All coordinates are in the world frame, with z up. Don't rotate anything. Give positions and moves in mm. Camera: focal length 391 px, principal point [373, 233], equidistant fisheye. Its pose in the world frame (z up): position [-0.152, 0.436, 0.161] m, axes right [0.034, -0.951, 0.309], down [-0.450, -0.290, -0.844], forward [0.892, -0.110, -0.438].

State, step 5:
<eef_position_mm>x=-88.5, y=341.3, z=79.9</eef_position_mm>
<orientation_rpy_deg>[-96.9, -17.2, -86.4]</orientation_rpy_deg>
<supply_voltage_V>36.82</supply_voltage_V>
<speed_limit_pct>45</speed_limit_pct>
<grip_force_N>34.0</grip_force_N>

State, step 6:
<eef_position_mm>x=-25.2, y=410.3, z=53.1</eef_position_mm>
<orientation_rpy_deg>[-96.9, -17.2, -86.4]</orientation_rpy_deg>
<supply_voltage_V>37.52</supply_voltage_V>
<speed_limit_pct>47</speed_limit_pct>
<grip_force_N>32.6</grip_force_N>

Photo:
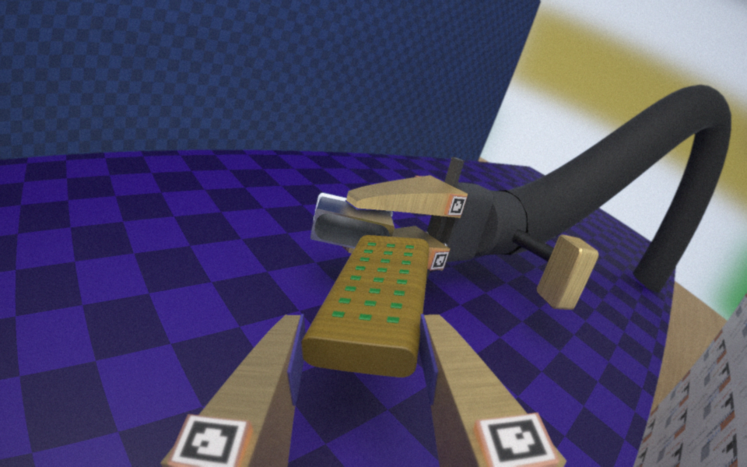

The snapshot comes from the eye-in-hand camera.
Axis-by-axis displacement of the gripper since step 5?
x=63.3, y=69.0, z=-26.8

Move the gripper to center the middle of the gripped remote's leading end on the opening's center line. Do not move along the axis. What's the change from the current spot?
x=-1.1, y=28.7, z=-0.1
